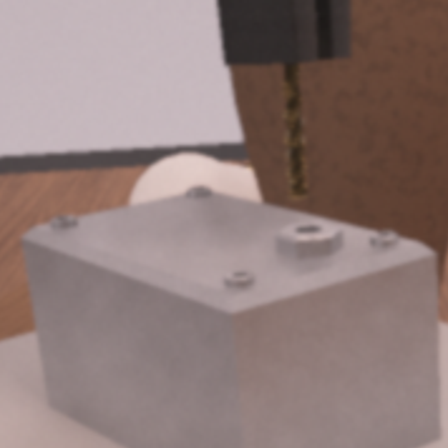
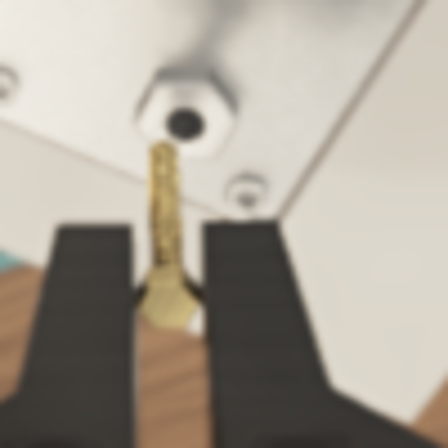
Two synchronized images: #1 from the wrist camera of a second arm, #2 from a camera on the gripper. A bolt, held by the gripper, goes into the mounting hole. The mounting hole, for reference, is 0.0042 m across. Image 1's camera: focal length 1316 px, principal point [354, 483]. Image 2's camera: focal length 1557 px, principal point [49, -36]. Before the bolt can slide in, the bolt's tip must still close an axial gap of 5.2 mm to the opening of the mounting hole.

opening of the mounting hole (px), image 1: [308, 229]
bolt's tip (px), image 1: [298, 197]
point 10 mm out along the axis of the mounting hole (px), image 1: [304, 162]
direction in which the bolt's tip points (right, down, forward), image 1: [0.04, 0.94, 0.34]
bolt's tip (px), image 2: [163, 151]
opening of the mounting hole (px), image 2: [185, 124]
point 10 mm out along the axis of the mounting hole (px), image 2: [178, 187]
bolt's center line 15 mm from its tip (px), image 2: [166, 250]
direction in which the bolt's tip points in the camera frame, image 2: [0.05, -0.45, 0.89]
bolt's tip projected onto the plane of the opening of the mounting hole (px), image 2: [167, 120]
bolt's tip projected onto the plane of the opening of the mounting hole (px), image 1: [300, 232]
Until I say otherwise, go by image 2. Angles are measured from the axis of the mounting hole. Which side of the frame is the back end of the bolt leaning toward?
Right
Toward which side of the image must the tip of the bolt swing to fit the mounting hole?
Right
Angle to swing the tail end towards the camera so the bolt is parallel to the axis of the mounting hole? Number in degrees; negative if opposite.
-3
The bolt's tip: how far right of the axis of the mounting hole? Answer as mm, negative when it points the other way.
-1.8
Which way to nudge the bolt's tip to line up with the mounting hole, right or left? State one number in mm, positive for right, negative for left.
1.8
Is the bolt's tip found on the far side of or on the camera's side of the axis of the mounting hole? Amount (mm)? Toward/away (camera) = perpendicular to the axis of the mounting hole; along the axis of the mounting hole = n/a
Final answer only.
0.3 mm to the camera's side
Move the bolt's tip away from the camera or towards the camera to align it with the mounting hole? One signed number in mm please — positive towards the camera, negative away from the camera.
-0.3
